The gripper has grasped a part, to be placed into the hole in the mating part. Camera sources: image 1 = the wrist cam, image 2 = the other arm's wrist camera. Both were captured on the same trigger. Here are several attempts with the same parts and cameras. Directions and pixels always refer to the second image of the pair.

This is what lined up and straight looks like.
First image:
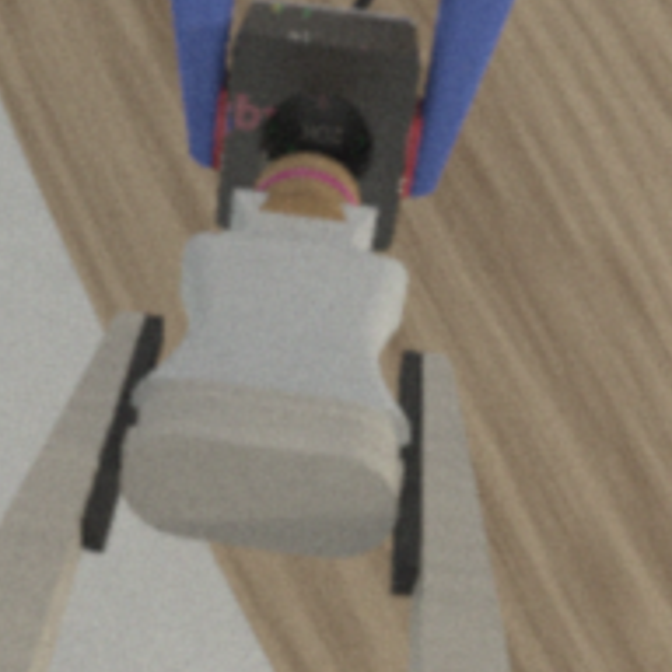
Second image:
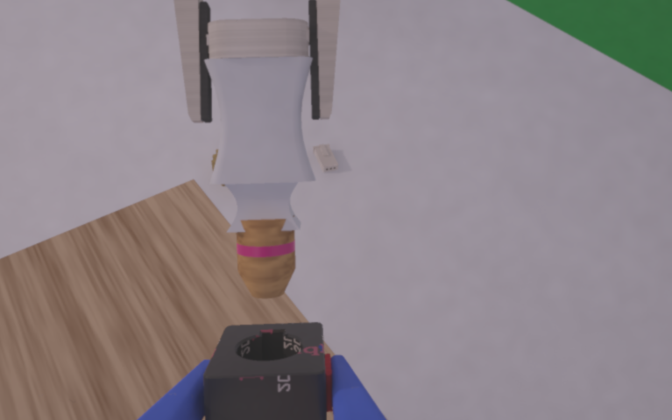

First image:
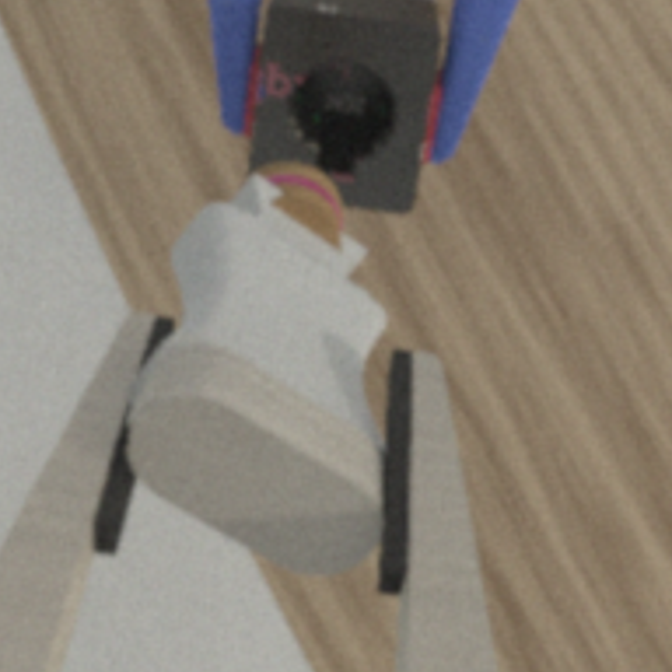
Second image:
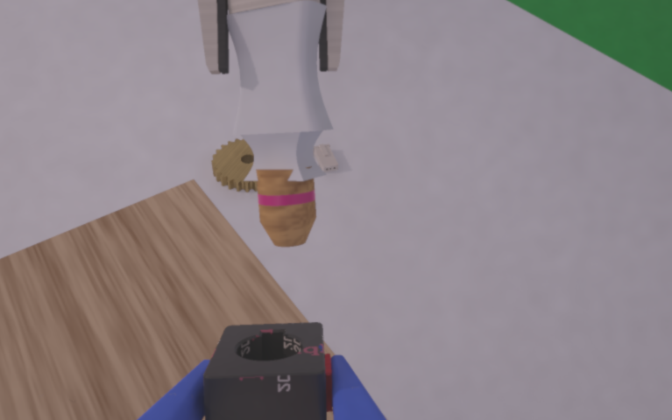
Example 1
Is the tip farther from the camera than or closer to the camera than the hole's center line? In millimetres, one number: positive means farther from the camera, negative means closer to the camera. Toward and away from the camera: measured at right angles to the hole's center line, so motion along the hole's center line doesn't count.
+2.8
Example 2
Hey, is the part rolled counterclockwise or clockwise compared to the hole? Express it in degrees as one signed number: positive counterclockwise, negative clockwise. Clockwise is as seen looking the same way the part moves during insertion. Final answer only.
-30
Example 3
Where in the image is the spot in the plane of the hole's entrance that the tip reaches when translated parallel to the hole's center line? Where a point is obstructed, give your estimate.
(293, 340)

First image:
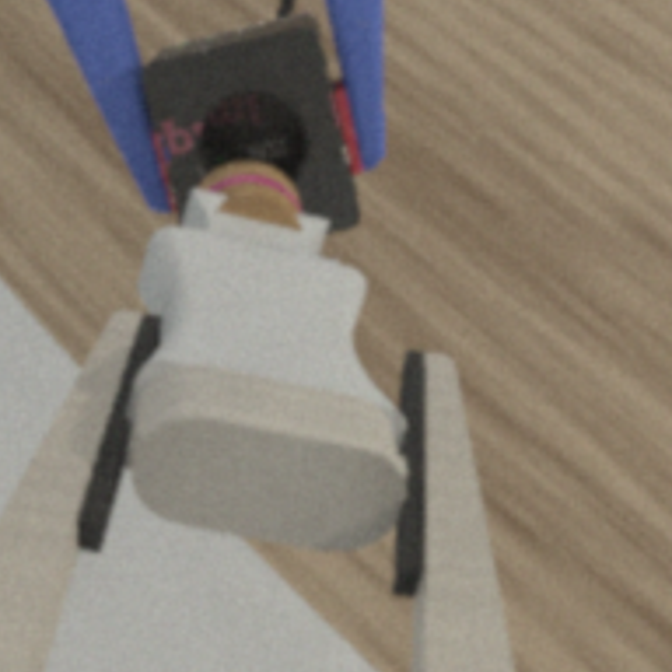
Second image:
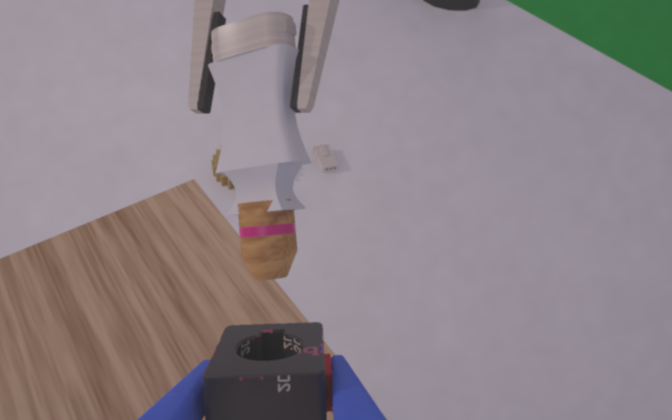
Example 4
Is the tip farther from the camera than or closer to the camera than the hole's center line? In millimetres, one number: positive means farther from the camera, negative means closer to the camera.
+3.1
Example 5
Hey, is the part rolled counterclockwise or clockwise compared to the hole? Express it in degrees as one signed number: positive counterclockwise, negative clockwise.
-29
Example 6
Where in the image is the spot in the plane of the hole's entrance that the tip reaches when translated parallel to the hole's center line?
(273, 341)

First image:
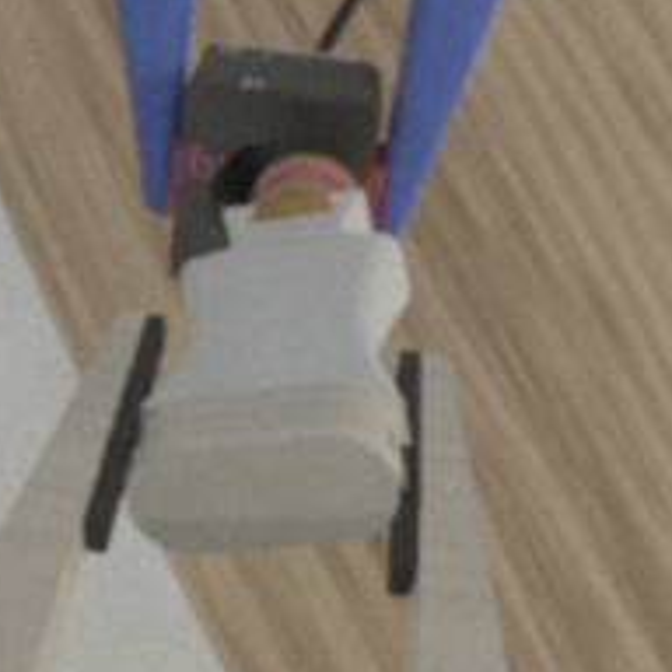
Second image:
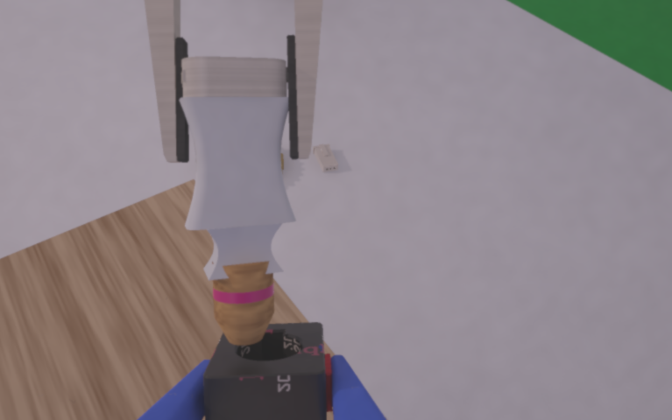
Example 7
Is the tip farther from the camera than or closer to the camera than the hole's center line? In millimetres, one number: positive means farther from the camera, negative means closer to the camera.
-4.5
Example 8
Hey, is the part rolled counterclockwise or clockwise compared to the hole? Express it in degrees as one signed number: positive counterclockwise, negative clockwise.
+18
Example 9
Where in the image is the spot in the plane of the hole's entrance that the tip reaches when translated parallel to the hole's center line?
(246, 354)
